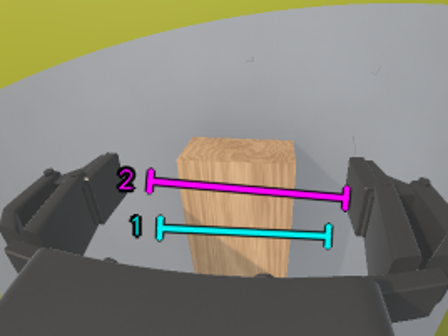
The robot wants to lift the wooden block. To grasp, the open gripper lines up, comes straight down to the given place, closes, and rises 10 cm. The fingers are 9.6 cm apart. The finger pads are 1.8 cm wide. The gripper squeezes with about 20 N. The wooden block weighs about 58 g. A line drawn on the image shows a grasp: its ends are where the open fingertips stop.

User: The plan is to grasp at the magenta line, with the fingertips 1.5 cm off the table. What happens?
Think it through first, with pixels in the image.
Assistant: Open fingertips: [150, 181] and [346, 198]
Way in: clear.
The fingers overlap it by 1.1 cm from their tips.
Width at the pads: 4.9 cm
Once gripped, the pads press on it head-on.
Weight: about 58 g
Center of mass: [240, 217], 1.7 cm horizontally from the middle of where it's gripped
The pads can hold that.
Answer: It's held firmly, and lifts cleanly.
